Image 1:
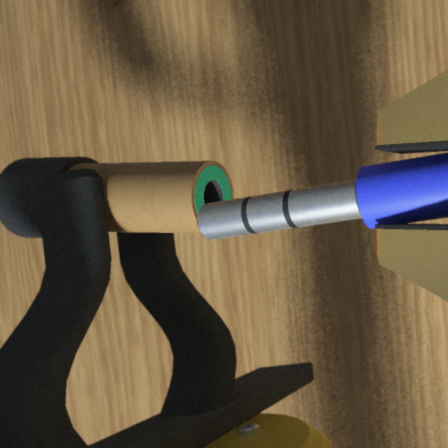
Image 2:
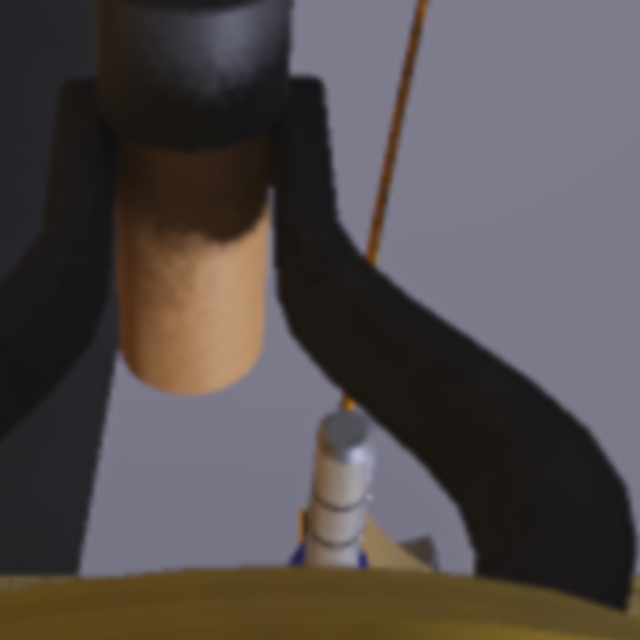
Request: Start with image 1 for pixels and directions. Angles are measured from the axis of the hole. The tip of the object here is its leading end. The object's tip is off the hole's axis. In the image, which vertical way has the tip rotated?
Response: Down

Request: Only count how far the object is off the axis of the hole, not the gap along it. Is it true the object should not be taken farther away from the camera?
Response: No

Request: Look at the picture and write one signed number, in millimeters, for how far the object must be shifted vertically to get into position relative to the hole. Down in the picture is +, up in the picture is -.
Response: -4.8 mm

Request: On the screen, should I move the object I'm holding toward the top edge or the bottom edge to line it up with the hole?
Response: top

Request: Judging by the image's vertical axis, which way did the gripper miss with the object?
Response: Down
